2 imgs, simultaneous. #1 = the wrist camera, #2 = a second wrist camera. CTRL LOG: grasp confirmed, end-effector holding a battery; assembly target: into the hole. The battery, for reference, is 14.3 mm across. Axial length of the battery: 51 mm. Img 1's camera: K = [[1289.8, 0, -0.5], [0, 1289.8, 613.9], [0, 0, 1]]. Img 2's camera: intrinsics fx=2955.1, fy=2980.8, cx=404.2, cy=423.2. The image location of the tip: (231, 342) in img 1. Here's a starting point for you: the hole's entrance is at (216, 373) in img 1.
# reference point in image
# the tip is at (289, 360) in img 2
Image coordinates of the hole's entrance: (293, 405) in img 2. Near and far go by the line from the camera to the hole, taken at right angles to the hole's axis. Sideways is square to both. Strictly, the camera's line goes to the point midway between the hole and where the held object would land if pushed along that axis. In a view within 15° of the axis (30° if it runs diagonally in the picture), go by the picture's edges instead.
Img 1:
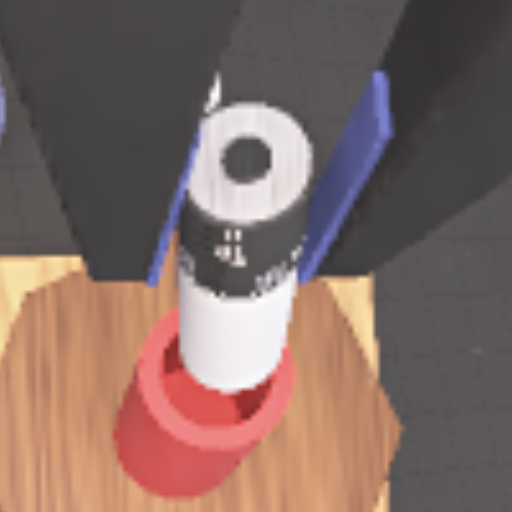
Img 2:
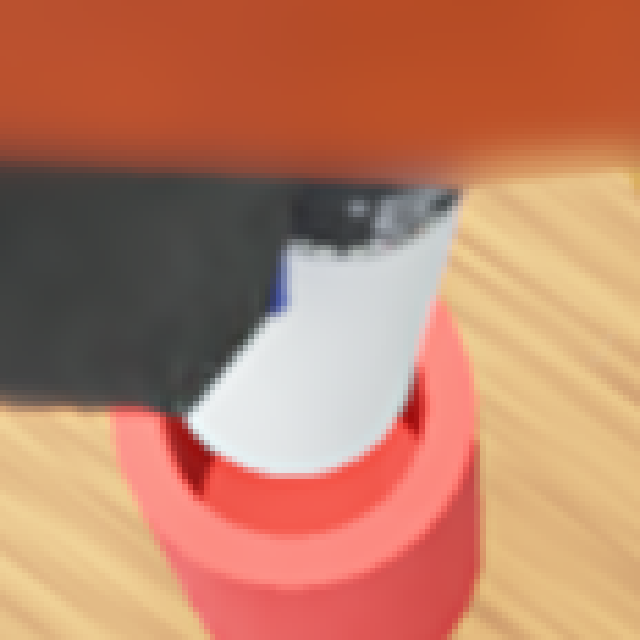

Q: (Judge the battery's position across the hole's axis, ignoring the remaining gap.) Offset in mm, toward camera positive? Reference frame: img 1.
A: -0.7 mm
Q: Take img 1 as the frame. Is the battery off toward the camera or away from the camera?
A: away from the camera
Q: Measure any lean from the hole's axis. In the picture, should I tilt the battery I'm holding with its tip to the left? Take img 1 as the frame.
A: Yes
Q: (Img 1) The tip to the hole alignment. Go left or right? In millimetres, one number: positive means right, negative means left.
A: 0.5
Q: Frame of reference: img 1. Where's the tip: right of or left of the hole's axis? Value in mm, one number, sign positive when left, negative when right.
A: 0.5
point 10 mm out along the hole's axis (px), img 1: (229, 352)
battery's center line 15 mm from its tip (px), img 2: (308, 260)
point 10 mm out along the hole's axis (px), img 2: (280, 360)
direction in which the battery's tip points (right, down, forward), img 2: [-0.10, 0.34, 0.94]
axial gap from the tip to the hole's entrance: 11.7 mm
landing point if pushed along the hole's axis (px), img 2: (303, 413)
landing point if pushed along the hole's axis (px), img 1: (216, 367)
